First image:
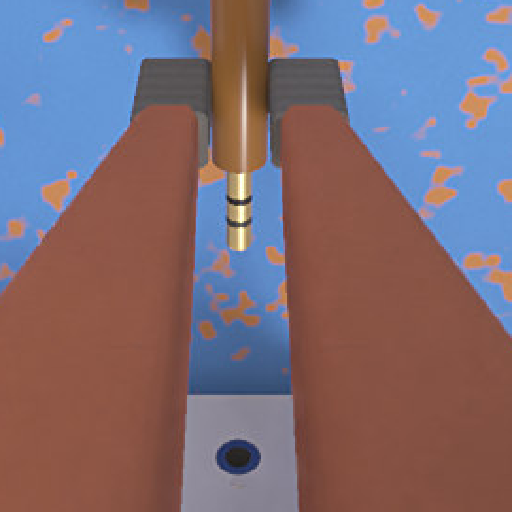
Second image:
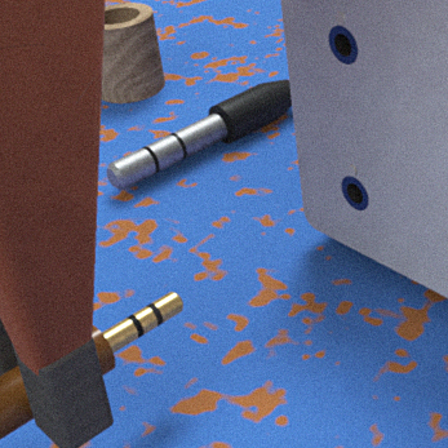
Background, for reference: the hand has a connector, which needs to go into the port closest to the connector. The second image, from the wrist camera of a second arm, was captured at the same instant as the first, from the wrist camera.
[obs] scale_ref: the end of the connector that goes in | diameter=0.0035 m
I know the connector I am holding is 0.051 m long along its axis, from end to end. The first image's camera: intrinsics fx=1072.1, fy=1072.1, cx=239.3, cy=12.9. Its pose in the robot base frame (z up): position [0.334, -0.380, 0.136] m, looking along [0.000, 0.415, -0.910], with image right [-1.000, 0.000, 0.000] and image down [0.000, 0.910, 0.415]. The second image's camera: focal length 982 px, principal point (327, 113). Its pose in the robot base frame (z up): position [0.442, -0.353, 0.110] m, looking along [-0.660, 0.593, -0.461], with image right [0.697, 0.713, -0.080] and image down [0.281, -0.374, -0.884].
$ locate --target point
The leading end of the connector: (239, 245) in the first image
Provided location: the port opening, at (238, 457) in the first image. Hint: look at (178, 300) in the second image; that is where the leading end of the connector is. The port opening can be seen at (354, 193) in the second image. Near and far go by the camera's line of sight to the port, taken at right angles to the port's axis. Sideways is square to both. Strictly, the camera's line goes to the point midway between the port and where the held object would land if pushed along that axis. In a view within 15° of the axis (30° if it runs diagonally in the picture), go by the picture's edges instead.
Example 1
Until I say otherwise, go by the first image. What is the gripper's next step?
It's lined up and straight, so push it straight in.
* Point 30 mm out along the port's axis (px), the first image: (238, 298)
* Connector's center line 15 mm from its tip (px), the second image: (95, 350)
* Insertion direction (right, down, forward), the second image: [0.71, -0.37, 0.59]
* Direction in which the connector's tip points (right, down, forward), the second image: [0.72, -0.37, 0.59]
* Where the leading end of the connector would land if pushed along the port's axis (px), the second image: (354, 193)
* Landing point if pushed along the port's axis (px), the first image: (239, 456)

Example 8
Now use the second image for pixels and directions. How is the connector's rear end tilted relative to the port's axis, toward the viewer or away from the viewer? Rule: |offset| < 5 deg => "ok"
ok

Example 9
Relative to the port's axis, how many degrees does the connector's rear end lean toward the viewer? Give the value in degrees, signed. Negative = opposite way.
0
